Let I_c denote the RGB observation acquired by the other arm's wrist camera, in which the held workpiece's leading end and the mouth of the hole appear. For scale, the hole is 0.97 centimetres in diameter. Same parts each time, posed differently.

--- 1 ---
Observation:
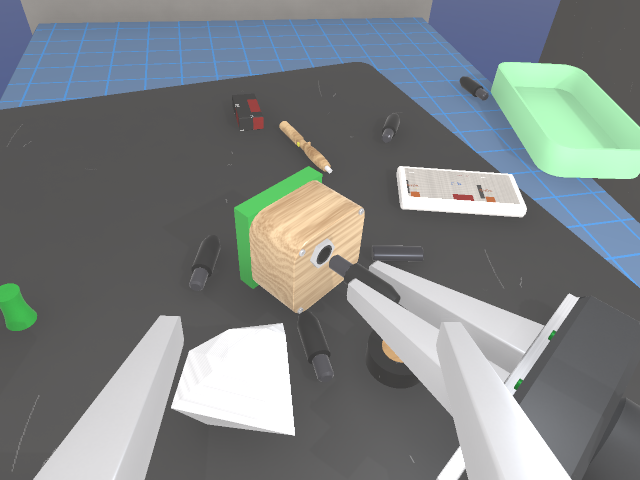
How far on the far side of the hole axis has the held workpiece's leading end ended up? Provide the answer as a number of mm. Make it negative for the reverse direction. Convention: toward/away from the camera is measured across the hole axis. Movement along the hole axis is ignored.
0.0

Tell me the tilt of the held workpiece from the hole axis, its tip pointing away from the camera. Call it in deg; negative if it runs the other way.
0

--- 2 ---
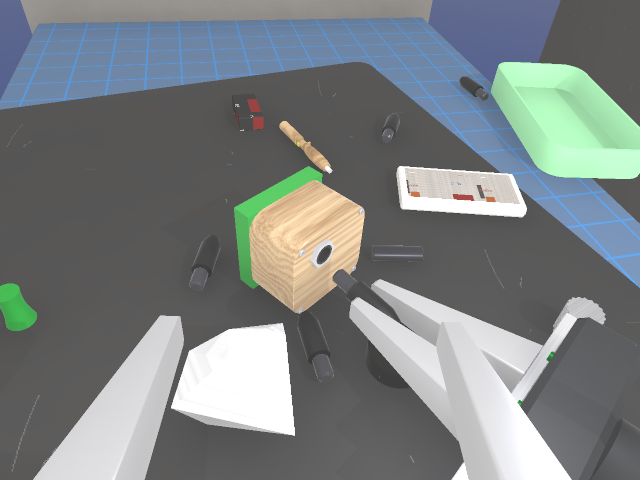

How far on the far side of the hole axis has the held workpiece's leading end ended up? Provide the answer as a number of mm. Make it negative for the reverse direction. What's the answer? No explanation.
5.1

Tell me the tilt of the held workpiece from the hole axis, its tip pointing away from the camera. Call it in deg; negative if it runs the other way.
-9

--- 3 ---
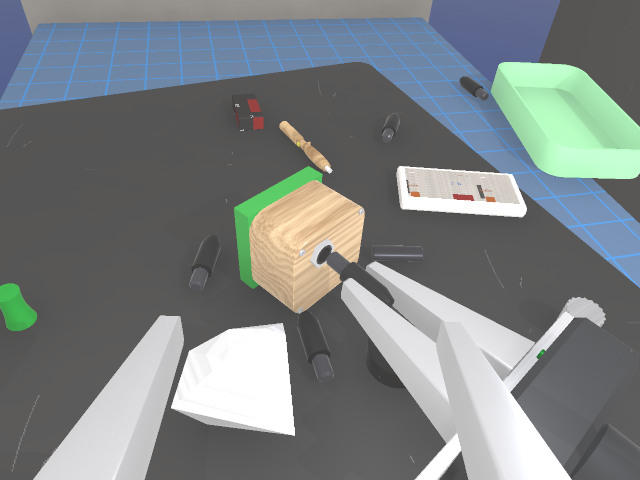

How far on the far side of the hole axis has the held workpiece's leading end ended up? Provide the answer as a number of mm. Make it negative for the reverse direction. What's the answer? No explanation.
-1.4

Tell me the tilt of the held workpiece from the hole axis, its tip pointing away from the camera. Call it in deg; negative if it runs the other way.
0

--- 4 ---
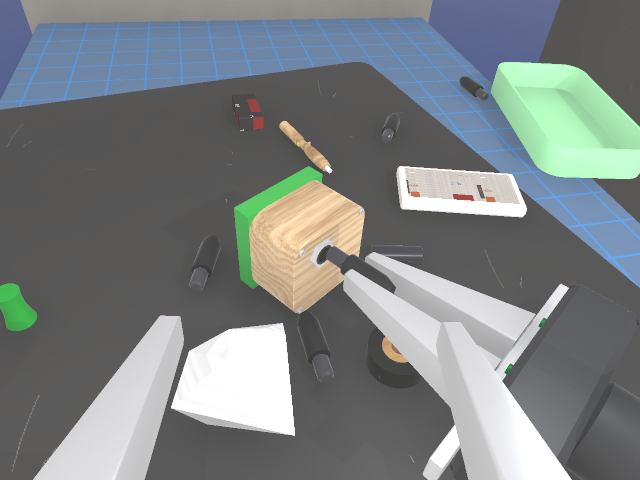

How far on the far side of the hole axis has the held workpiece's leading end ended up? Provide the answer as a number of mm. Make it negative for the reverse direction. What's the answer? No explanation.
3.2

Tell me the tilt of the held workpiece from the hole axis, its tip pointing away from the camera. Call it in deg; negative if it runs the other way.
0

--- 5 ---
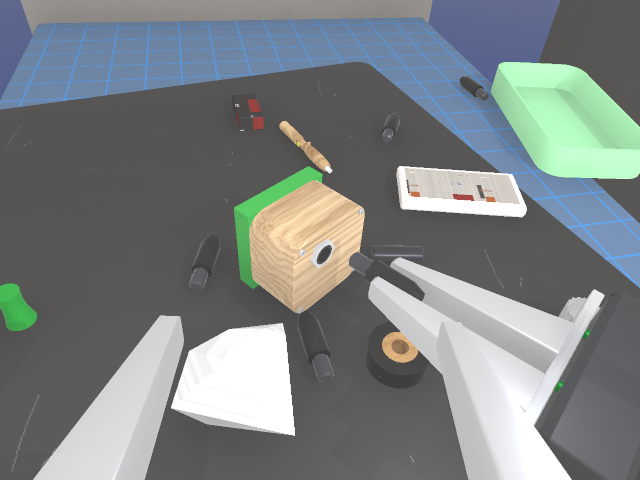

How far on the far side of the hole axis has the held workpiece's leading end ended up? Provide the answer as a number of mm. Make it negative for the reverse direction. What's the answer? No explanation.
-3.9

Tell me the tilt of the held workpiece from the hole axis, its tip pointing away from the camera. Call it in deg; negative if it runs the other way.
1

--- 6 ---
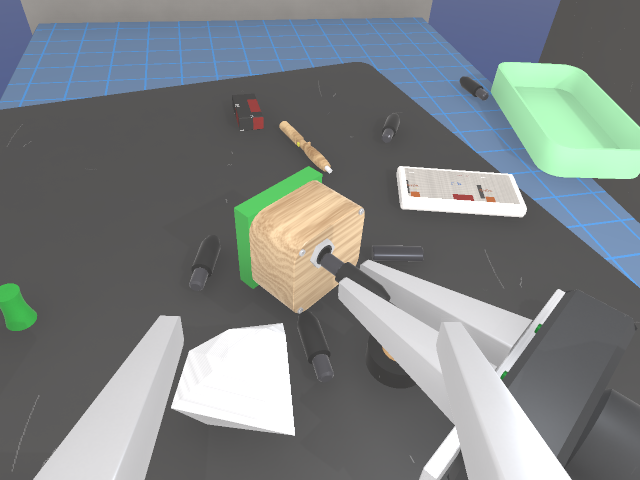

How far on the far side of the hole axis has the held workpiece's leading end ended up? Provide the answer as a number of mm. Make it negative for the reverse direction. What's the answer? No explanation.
1.1

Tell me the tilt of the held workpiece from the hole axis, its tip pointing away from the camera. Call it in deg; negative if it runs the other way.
-2

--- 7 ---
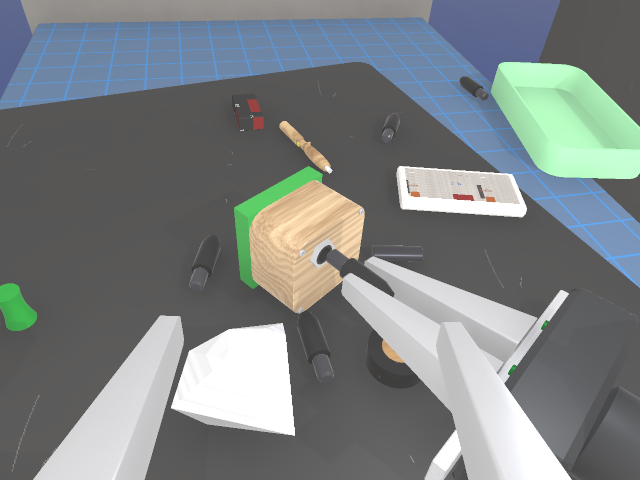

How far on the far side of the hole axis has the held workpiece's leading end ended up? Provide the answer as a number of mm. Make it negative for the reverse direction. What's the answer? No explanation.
1.8

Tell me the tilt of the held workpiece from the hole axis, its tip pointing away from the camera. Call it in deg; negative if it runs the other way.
3

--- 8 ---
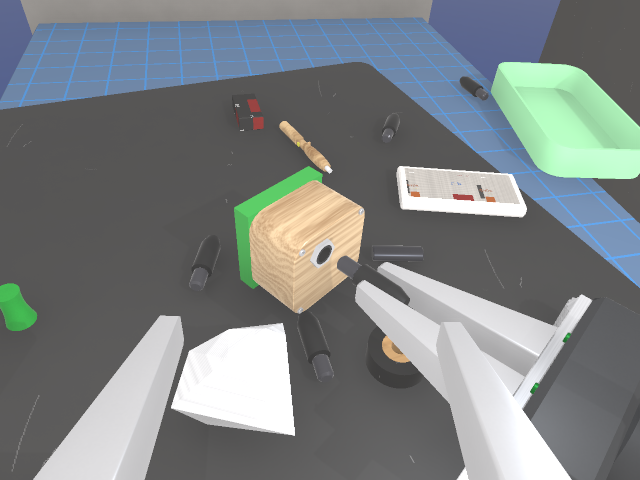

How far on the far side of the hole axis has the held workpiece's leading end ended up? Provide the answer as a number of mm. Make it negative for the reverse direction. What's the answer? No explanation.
-2.3

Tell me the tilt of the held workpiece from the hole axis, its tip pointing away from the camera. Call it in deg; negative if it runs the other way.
0
